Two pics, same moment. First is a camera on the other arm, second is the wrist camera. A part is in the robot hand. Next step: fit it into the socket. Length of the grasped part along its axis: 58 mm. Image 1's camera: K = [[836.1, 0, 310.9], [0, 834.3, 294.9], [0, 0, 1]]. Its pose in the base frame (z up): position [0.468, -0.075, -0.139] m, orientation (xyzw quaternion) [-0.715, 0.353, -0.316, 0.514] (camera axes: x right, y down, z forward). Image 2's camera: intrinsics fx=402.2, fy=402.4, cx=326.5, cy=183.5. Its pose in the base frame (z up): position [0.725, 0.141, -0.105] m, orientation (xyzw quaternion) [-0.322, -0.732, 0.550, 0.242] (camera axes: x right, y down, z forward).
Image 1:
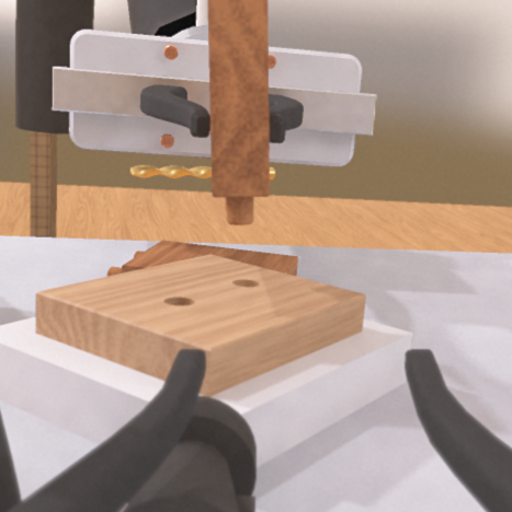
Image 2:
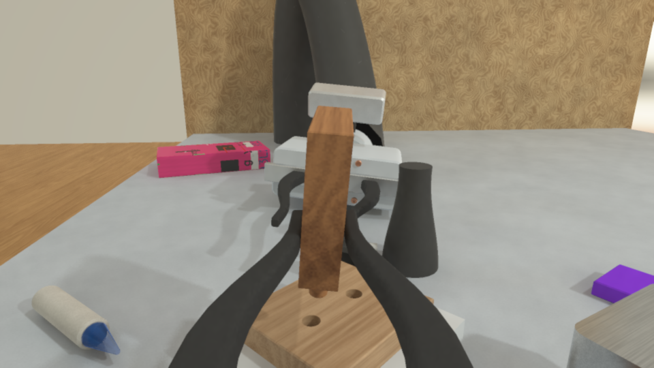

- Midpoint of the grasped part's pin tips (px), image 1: [238, 217]
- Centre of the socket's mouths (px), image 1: [214, 291]
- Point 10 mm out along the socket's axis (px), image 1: [217, 252]
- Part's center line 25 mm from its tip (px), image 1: [236, 113]
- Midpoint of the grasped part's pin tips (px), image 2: [320, 272]
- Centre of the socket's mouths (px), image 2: [333, 306]
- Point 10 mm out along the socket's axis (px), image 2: [333, 283]
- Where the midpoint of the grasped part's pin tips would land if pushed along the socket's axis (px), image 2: [320, 314]
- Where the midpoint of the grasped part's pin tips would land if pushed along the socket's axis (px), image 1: [234, 286]

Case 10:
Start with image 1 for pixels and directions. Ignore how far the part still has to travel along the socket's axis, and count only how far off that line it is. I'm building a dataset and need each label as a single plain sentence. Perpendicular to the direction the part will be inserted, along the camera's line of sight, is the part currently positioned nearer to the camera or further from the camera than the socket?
It is positioned further from the camera.

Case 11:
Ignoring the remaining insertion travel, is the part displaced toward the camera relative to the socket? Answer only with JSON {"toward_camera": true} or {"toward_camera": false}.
{"toward_camera": false}

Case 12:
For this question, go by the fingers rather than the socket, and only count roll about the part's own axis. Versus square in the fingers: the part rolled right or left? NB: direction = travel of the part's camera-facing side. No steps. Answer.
Left

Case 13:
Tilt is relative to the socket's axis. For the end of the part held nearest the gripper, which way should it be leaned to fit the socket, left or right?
right

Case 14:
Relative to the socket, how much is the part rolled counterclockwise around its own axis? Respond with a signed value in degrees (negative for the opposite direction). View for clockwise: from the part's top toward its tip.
40

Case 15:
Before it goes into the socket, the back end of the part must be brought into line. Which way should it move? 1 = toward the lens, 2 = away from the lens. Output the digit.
1

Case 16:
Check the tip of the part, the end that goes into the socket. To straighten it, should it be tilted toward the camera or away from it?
Away from it

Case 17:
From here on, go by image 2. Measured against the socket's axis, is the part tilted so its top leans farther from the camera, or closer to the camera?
Closer

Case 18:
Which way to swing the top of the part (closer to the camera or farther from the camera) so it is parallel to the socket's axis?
Farther
